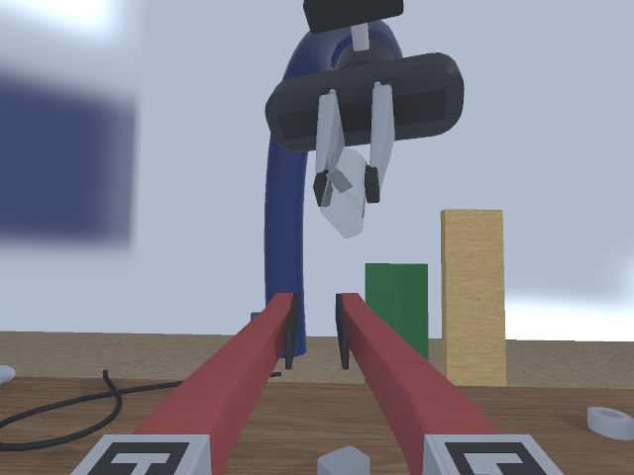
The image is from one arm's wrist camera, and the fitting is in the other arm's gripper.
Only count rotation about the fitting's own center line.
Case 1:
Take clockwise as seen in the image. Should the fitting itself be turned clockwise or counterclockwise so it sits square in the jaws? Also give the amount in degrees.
Clockwise, 26°

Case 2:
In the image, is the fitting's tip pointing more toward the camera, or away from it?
Toward

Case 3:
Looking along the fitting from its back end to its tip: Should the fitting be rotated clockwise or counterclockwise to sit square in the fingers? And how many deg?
Counterclockwise, 26°
